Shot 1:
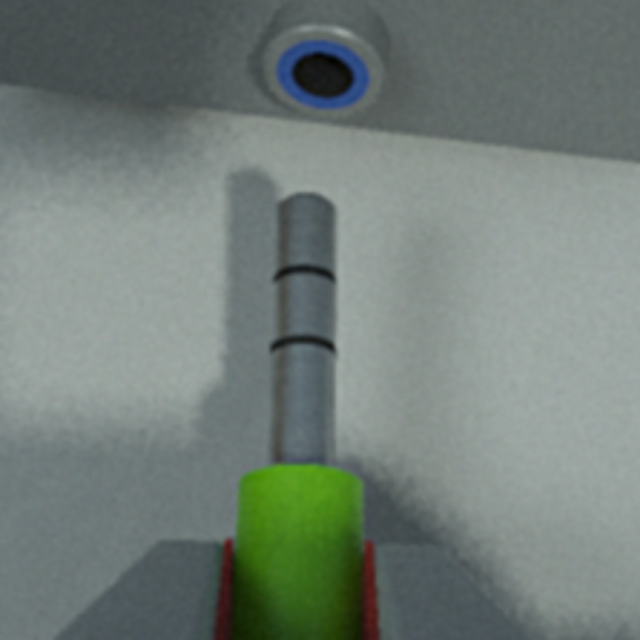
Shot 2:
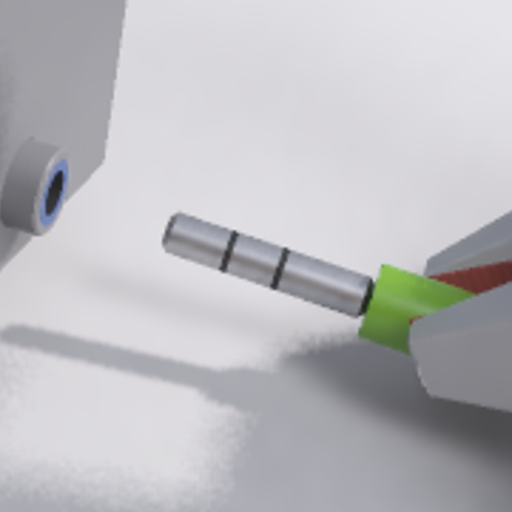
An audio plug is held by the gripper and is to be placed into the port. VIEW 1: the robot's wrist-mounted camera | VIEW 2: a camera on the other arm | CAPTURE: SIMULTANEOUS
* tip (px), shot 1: [306, 203]
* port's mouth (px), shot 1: [322, 75]
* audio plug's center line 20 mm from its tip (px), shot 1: [302, 382]
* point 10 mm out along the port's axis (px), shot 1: [309, 141]
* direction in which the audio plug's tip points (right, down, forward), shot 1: [0.02, -0.87, 0.49]
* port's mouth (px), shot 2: [54, 193]
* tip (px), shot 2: [166, 230]
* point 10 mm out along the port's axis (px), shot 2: [117, 211]
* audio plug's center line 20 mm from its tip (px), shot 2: [300, 276]
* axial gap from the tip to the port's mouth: 17.5 mm
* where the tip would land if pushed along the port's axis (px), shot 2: [55, 197]
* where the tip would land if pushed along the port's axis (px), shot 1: [329, 83]

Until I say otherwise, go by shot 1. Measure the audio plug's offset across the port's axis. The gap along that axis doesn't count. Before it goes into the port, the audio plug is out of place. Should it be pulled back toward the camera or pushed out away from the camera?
Pulled back

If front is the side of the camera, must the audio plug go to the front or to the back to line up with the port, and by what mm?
To the front, 1.0 mm.

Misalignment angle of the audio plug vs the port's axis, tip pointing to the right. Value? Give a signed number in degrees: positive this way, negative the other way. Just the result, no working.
-8

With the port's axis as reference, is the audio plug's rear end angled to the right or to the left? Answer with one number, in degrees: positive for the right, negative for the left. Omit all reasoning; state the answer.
8

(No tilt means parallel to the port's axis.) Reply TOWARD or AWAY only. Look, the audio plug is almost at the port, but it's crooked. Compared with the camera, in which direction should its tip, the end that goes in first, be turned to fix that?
AWAY

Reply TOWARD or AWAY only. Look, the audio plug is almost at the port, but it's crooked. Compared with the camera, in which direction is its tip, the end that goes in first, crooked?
TOWARD

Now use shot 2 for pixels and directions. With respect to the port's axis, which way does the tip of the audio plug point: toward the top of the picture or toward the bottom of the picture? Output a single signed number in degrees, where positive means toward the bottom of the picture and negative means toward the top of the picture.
-2
